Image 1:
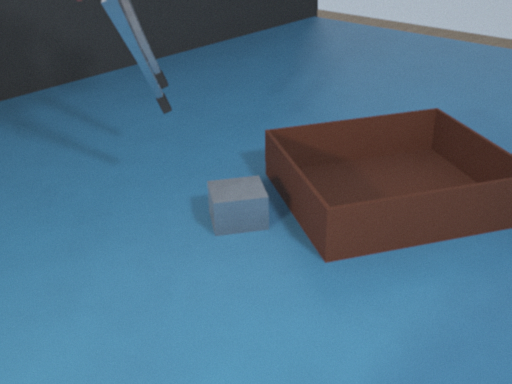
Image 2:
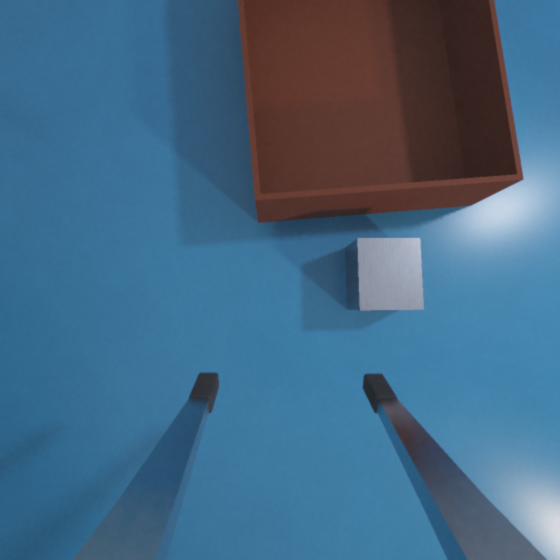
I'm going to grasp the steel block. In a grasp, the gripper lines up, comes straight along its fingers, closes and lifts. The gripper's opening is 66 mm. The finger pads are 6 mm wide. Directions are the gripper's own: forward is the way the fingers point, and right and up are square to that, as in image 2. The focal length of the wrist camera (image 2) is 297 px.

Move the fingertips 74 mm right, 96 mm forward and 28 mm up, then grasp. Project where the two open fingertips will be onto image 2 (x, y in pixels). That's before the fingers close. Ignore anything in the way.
(339, 272) and (426, 274)

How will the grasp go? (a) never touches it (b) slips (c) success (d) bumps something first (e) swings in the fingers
c
